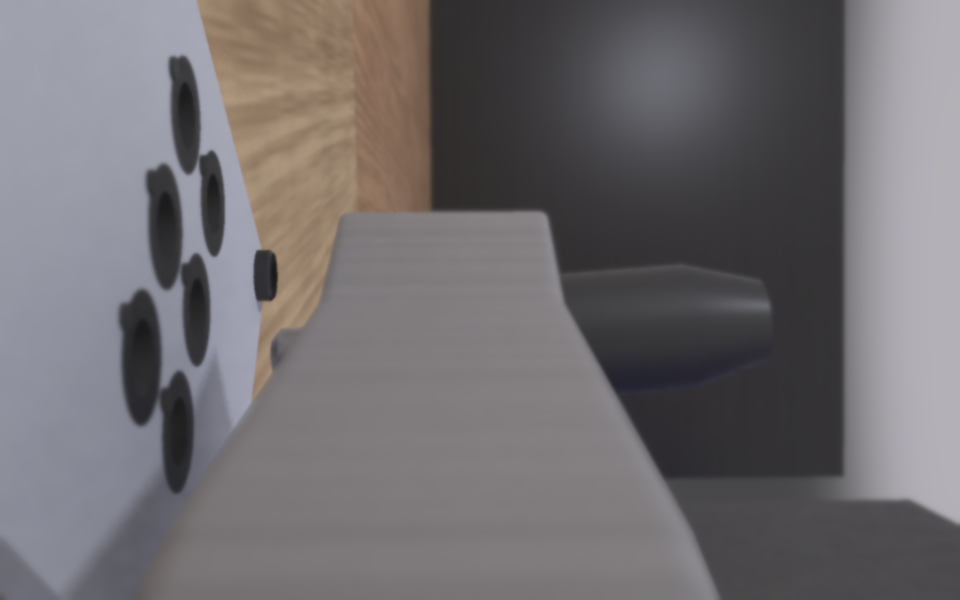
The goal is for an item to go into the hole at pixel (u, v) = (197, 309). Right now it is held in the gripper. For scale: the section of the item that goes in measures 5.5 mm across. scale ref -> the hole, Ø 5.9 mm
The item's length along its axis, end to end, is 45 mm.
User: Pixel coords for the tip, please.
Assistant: [275, 358]
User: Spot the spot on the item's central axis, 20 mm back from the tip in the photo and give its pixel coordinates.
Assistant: [491, 341]
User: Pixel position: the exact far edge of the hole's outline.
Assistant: [204, 310]
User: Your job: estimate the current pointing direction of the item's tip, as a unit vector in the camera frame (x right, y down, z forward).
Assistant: [-1.00, 0.08, 0.02]
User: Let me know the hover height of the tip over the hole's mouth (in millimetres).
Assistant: 7.1
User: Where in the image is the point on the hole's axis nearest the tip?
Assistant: [274, 309]
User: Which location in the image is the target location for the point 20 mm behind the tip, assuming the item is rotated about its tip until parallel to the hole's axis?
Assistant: [491, 356]
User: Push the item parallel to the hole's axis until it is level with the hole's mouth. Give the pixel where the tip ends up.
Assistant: [197, 359]
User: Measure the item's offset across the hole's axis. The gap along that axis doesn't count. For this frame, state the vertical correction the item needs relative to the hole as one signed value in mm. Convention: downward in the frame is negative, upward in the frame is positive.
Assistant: +4.6 mm
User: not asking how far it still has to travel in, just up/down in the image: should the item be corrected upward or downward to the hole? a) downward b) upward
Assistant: b
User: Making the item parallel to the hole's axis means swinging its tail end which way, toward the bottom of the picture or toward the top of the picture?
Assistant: Down
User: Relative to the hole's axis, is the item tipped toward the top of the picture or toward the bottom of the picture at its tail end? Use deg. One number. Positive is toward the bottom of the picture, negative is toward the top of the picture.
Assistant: -4
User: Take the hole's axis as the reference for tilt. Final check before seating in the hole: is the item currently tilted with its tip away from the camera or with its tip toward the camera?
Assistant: It is tilted with its tip 3° away from the camera.
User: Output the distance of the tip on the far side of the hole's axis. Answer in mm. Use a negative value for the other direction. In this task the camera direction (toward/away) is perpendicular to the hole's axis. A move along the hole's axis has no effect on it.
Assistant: 0.3
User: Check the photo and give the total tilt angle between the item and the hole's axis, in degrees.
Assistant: 5
